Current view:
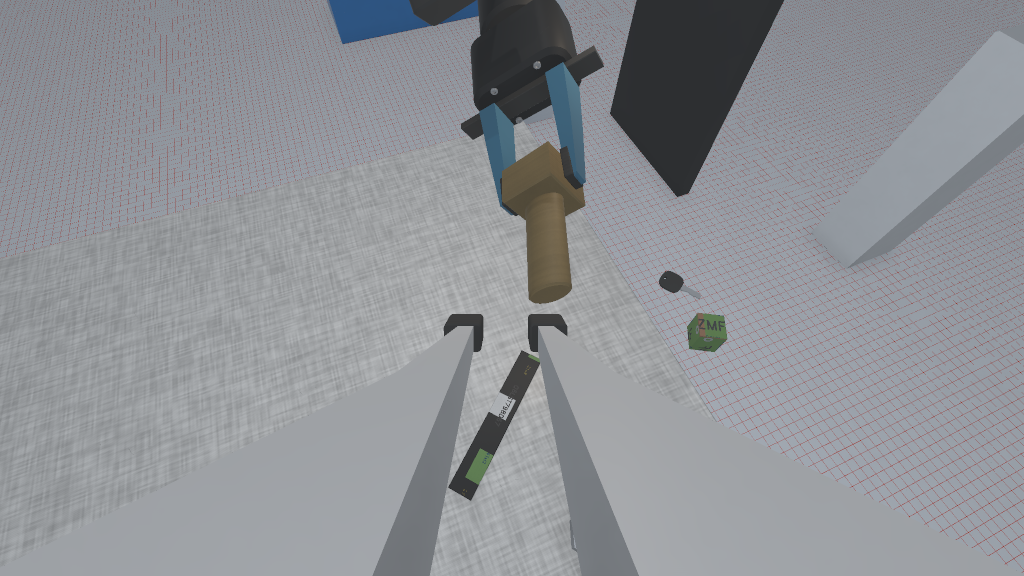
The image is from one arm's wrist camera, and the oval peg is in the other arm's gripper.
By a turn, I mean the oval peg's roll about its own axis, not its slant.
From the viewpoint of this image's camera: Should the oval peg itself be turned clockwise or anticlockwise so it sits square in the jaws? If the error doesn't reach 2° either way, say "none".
clockwise
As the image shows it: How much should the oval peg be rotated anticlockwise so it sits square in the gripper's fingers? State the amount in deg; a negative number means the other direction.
-7
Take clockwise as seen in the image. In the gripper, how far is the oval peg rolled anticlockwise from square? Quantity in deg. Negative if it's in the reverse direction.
7
